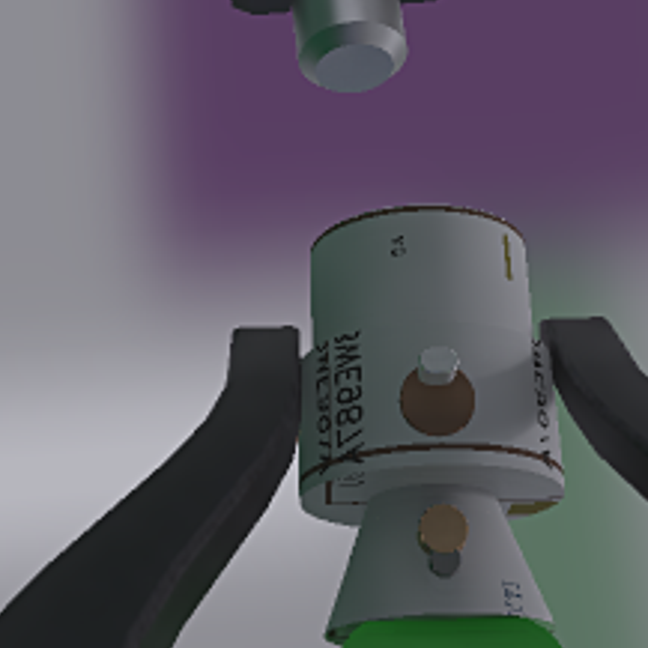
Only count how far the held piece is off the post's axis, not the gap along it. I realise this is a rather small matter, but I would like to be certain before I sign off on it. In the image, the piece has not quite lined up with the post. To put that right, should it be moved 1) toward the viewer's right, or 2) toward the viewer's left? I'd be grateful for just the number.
2
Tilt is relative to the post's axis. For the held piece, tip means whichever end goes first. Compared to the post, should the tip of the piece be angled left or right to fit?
Left.
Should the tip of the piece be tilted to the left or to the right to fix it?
The tip should be tilted to the left.
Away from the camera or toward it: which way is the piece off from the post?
away
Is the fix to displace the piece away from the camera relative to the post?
No
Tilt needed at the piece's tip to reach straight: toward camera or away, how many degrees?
Away, 6.5°
